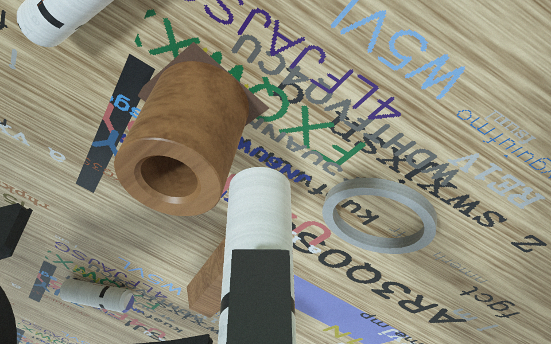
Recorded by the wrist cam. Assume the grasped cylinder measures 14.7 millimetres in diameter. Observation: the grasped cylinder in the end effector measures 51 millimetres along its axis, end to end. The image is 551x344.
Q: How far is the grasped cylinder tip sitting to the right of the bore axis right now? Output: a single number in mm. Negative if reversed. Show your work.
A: Tip at (260, 182), bore at (167, 180)
Gap along the axis ≈ 8.6 mm
Pushed straight in, it lands at (266, 158)
Its miss has a component of 85.4 px to the right
Scale that way ≈ 3.78 px/mm
Offset = 85.4 / 3.78 = 22.6 mm
Answer: 22.6

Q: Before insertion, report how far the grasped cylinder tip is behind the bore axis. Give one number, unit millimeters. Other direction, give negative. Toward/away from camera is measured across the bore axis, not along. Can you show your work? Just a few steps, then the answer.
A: Tip at (260, 182), bore at (167, 180)
Gap along the axis ≈ 8.6 mm
Pushed straight in, it lands at (266, 158)
Its miss has a component of 53.9 px toward the viewer
Scale that way ≈ 2.52 px/mm
Offset = 53.9 / 2.52 = 21.4 mm
Answer: -21.4

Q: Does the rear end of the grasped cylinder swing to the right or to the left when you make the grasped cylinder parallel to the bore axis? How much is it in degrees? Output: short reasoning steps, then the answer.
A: Tip at (260, 182)
10 mm back along its center line: (259, 214)
If it were straight, that would be at (251, 213)
The difference has a component of 7.4 px to the right
At about 4.34 px/mm, that's 7.4 / 4.34 = 1.7 mm
Its rear end leans asin(1.7 / 10) = 10° that way, so its tip points to the left
Answer: 10° left

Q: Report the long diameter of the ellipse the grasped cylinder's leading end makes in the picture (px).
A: 44

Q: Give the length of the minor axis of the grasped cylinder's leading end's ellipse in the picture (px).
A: 30

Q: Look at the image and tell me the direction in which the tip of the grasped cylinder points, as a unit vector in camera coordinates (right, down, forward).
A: [-0.01, -0.71, 0.70]

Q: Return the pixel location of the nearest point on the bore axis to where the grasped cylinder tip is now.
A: (157, 203)
